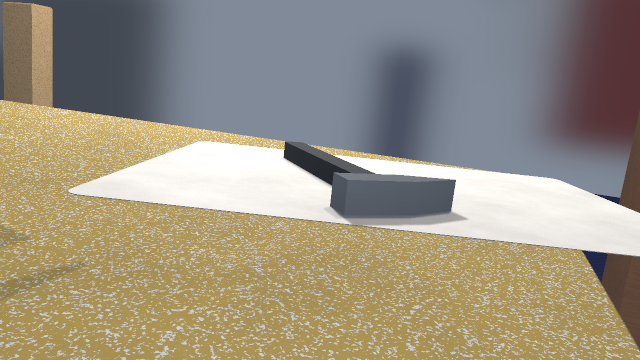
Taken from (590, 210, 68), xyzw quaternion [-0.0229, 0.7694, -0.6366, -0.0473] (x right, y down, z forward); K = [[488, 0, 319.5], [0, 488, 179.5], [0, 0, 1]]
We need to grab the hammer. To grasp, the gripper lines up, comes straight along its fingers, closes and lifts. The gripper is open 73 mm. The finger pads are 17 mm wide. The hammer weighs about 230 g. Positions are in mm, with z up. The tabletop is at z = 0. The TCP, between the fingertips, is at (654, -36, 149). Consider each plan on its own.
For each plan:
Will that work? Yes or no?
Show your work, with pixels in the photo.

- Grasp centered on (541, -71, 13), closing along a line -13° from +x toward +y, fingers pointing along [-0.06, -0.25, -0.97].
Open fingertips: (320, 181) and (443, 198)
Their height above the table: 13 mm
Way in: clear.
The fingers overlap it by 10 mm from their tips.
Width at the pads: 56 mm
Once gripped, the pads press on it head-on.
Weight: about 230 g
Center of mass: (377, 189)
The pads can hold that.
Answer: Yes

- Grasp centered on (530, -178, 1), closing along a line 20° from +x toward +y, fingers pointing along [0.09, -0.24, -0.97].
Open fingertips: (331, 175) and (411, 178)
Their height above the table: 1 mm
Way in: a finger hits the hammer at (336, 161).
Answer: No

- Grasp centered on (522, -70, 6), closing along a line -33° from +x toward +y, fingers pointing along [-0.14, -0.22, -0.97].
Open fingertips: (357, 191) and (474, 216)
Their height above the table: 6 mm
Way in: a finger hits the hammer at (360, 177).
Answer: No
